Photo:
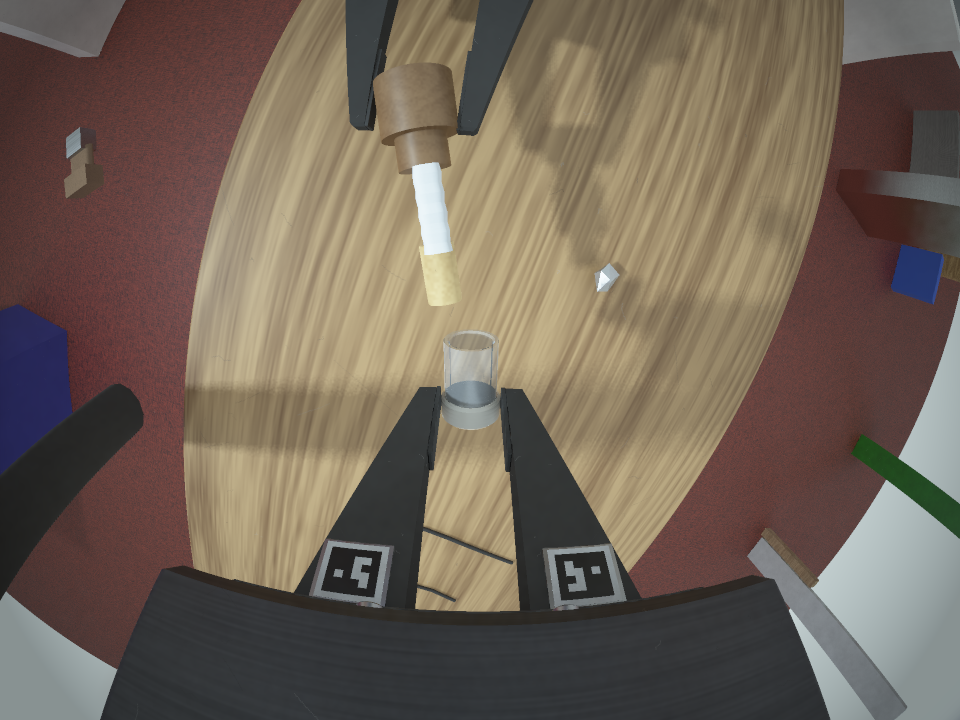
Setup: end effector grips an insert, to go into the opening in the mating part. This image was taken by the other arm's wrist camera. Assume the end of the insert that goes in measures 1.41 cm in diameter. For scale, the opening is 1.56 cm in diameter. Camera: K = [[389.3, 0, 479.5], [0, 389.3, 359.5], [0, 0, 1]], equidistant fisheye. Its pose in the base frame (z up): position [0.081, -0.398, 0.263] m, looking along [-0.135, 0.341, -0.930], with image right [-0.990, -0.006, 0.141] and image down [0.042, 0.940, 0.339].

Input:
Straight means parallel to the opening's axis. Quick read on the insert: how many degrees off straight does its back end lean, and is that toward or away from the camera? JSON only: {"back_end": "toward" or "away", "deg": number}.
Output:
{"back_end": "away", "deg": 6}
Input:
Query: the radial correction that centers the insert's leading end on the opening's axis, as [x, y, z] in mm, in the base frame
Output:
[-7.5, 3.1, 26.8]
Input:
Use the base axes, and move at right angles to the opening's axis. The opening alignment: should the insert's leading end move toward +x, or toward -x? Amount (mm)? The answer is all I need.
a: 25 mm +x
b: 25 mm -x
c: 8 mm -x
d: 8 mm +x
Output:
c
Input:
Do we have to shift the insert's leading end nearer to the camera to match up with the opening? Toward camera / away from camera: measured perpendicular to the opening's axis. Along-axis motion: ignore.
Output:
Yes
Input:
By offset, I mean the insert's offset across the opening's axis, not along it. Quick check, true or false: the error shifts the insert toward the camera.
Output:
False
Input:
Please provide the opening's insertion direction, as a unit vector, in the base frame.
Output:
[0.00, 0.99, -0.12]
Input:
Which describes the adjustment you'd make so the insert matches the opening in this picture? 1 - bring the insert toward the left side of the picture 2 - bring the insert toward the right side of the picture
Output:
2
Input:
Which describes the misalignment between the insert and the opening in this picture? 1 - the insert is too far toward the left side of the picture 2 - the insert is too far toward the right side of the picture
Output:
1
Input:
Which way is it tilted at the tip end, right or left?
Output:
right
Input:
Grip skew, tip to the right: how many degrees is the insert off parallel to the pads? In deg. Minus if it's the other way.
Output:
15
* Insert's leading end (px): (445, 301)
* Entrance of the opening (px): (471, 339)
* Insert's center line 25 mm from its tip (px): (436, 242)
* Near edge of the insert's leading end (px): (444, 305)
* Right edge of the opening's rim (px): (492, 339)
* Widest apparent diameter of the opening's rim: 44 px
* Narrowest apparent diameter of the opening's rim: 17 px
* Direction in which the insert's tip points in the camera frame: [0.13, 0.92, 0.36]
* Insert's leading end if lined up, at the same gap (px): (471, 324)
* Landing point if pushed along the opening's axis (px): (445, 314)
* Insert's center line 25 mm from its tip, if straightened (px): (444, 242)
